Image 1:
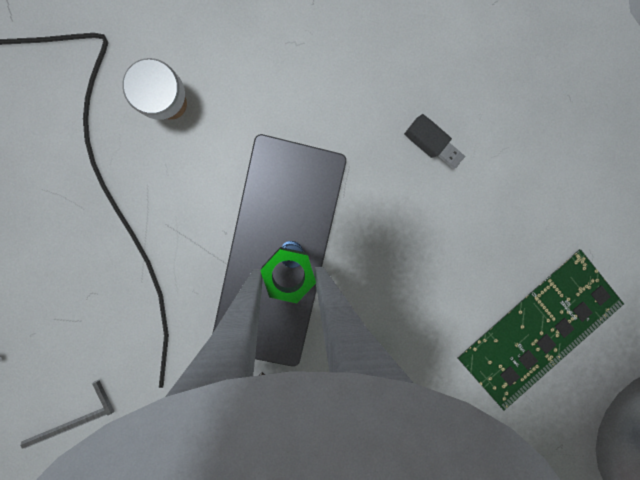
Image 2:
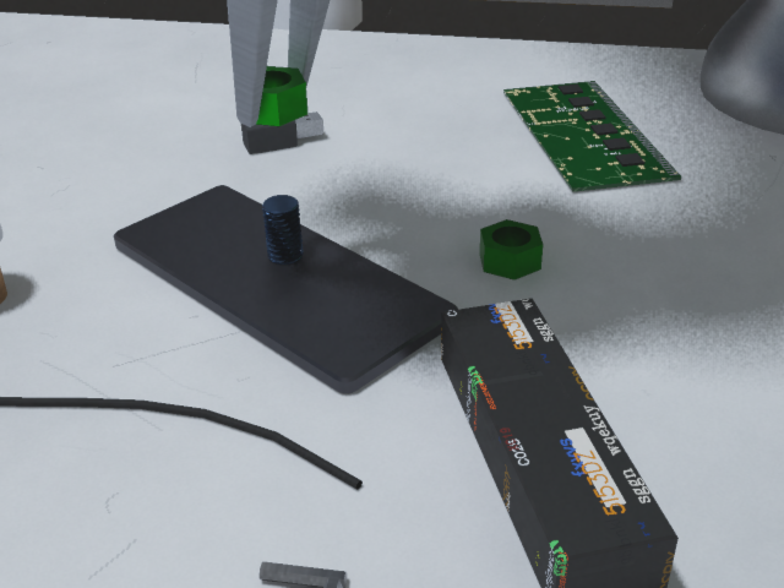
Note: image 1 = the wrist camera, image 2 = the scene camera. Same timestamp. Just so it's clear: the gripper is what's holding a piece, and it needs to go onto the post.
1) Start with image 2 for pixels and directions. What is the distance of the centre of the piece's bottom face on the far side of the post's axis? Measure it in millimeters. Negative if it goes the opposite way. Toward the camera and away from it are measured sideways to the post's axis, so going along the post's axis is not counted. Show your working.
Leading end at [272, 111], post at [280, 202]
Gap along the axis ≈ 32.6 mm
Pushed straight on, it lands at [282, 207]
Its miss has a component of 4.7 px closer to the camera
Scale that way ≈ 1.55 px/mm
Offset = 4.7 / 1.55 = 3.0 mm
Answer: -3.0
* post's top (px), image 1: [292, 256]
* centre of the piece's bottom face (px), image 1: [288, 272]
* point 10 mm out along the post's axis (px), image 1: [292, 259]
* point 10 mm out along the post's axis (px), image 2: [277, 175]
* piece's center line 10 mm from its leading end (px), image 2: [269, 79]
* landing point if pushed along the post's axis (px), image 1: [288, 261]
